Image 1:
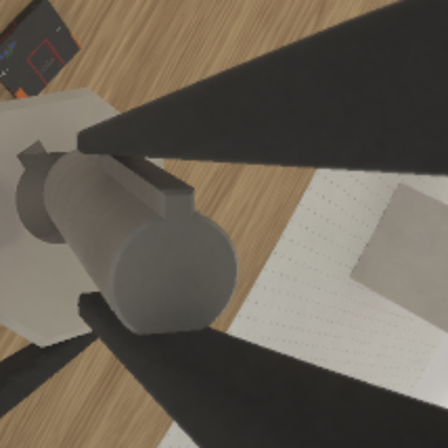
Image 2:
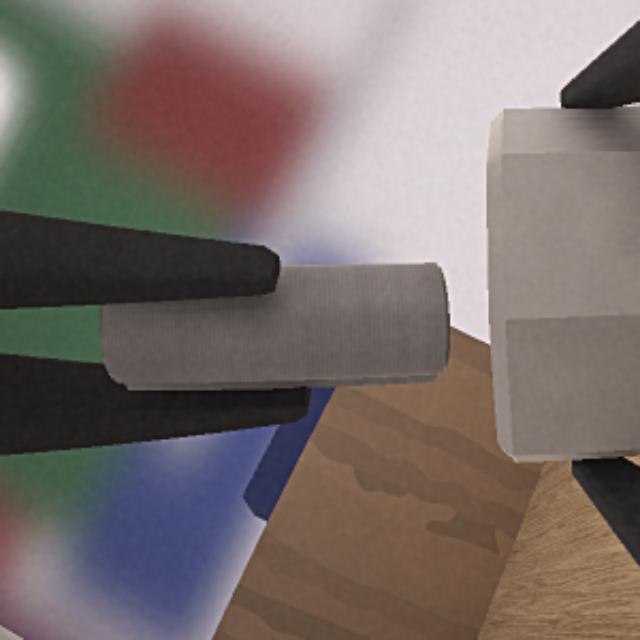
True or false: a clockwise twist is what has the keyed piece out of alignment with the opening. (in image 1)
True
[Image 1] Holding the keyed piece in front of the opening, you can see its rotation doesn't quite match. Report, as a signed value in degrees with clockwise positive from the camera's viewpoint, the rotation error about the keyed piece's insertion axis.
+30 degrees
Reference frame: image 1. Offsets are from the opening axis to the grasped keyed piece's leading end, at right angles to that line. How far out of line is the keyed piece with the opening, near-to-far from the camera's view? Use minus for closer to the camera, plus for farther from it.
+1.8 mm
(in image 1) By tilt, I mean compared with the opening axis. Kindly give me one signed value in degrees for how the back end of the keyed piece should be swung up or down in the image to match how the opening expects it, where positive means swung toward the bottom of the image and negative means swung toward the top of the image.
-12°
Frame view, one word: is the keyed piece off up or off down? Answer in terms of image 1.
up
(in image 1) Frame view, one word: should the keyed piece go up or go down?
down
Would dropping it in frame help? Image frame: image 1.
Yes
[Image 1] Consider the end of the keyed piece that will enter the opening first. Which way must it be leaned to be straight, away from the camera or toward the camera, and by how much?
Toward the camera, 12°
